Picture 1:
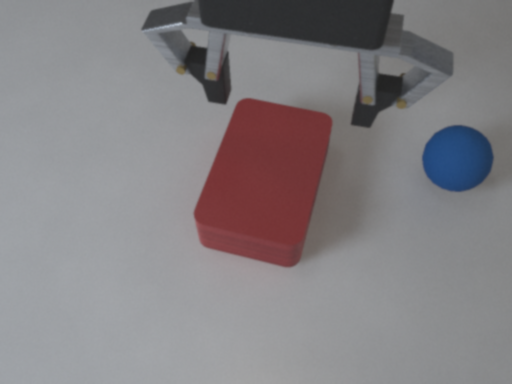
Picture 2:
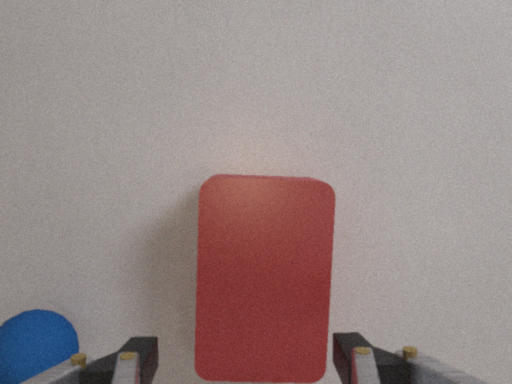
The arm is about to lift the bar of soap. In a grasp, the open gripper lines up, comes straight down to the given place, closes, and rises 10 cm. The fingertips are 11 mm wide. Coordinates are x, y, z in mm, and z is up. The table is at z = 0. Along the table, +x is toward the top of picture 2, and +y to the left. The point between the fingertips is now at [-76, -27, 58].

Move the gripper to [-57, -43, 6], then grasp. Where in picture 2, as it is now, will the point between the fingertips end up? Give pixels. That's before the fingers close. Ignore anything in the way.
[279, 262]

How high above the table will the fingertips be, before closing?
6 mm

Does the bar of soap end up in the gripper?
No
